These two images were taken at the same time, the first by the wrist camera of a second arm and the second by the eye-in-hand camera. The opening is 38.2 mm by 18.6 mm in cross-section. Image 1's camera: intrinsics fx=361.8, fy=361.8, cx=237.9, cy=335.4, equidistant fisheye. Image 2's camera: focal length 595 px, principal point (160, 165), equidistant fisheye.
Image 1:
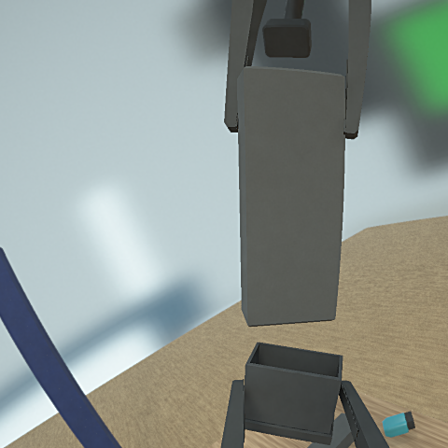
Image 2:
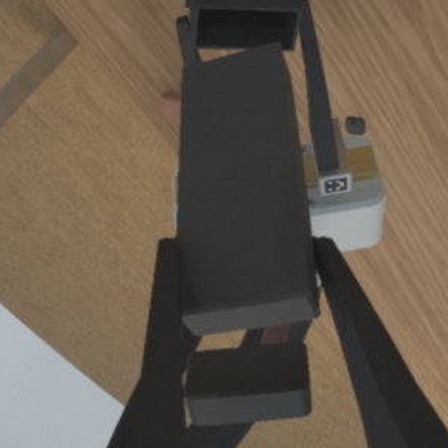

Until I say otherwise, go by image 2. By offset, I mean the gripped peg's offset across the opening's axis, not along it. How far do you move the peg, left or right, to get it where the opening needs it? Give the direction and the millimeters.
6.1 mm right

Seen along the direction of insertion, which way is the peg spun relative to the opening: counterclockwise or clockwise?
It's spun counterclockwise.

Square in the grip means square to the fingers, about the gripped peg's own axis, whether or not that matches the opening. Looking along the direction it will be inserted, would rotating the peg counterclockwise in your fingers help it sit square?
No

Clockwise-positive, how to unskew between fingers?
+24°

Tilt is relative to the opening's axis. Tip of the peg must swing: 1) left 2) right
1
